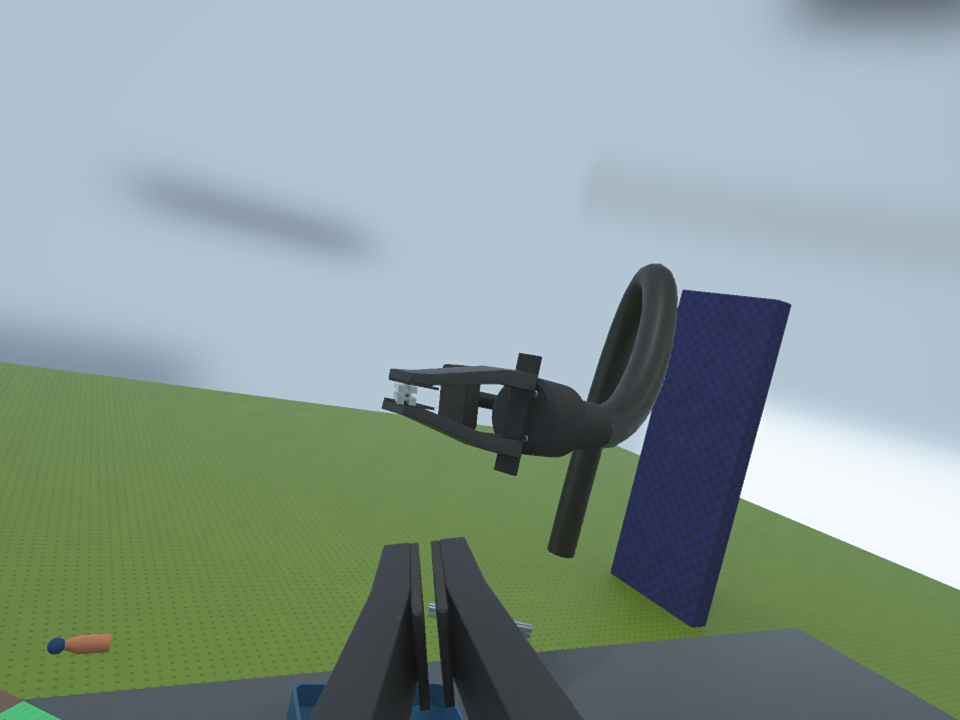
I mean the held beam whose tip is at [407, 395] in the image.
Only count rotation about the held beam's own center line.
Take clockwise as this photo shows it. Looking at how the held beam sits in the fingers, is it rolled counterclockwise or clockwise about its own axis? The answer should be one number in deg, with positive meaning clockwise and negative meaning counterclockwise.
-6

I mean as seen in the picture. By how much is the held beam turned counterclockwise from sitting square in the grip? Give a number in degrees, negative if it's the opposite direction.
6

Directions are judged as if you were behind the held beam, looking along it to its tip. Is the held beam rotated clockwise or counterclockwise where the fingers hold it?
Clockwise

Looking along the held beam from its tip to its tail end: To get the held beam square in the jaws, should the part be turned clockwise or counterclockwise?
Clockwise
